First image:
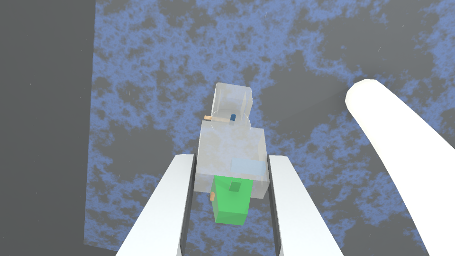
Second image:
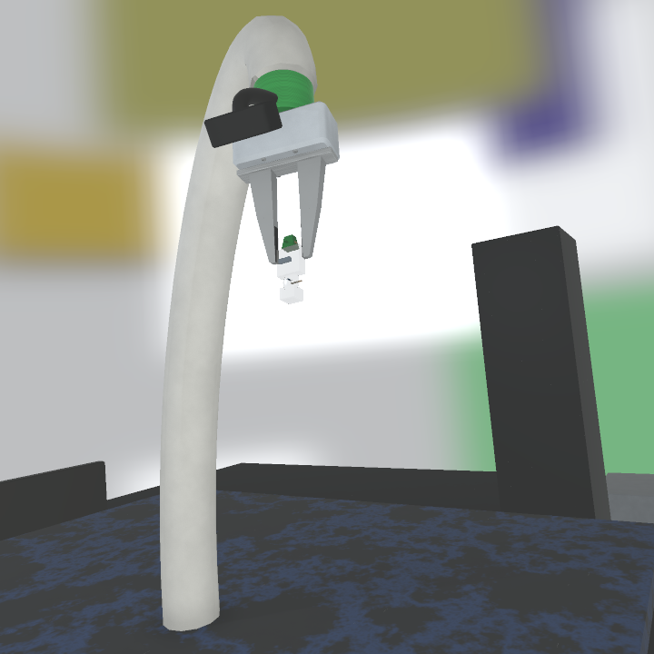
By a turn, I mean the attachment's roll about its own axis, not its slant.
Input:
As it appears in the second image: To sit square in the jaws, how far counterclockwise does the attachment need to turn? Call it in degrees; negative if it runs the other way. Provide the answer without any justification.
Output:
-10
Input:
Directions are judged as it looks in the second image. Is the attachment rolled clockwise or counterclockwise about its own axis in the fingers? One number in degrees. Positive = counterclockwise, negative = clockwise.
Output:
+10
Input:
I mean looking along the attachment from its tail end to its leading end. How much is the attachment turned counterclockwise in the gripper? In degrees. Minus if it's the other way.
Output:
-10
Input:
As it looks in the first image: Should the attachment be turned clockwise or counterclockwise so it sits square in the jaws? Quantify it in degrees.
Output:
Counterclockwise, 10°
